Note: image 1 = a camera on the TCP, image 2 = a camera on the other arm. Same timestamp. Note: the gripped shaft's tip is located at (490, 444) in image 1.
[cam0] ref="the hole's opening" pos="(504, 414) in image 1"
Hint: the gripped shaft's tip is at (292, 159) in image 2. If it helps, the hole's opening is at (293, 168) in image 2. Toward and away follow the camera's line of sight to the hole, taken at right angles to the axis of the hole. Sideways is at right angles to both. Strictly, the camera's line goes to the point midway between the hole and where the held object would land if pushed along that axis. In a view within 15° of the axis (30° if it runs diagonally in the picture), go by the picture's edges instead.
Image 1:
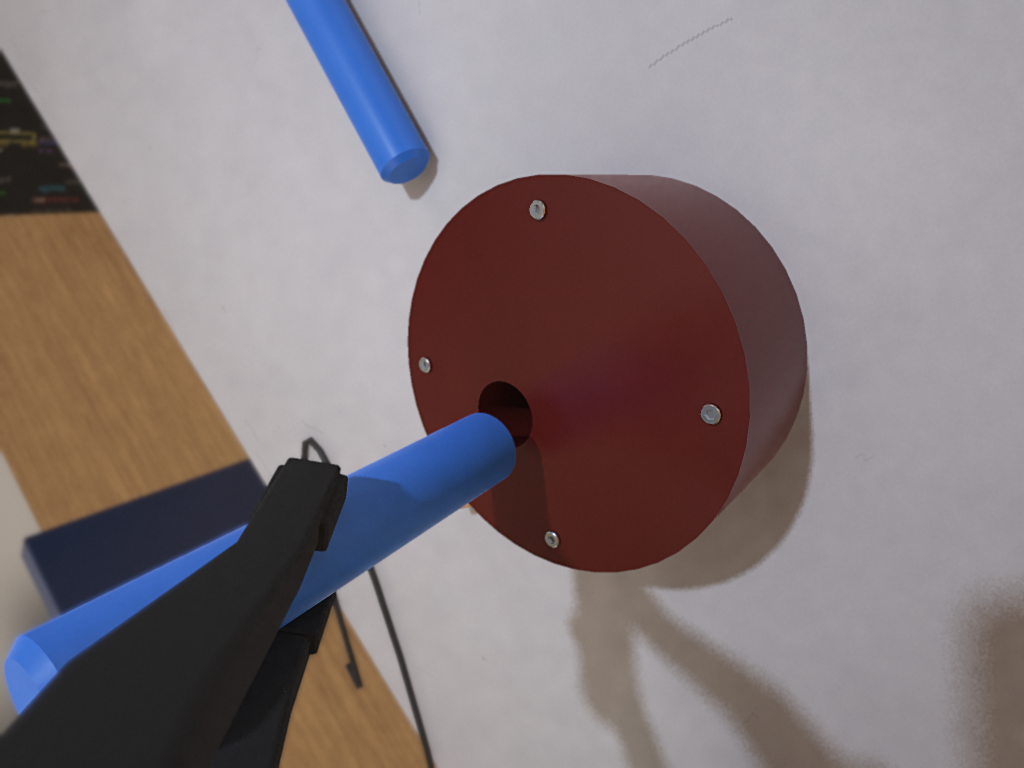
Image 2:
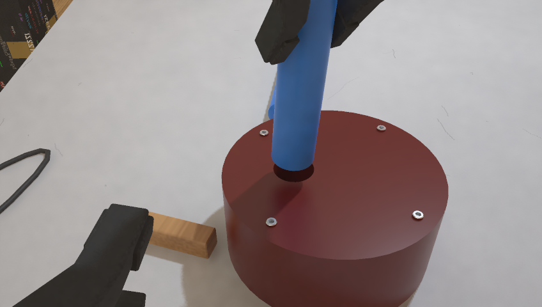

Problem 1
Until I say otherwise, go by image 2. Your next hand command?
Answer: Tilt the gripped shaft's back end 3° left and 3° away from the camera, pivoting on its tip. Move the gripped shaft 1 mm right and 5 mm away from the camera. Then slide it straight in.
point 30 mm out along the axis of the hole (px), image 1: (423, 450)
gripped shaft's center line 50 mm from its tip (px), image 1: (340, 530)
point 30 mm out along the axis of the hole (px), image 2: (295, 112)
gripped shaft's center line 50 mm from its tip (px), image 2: (303, 56)
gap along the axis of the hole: 10 mm
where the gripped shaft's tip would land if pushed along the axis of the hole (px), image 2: (291, 176)
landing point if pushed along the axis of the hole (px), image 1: (513, 433)
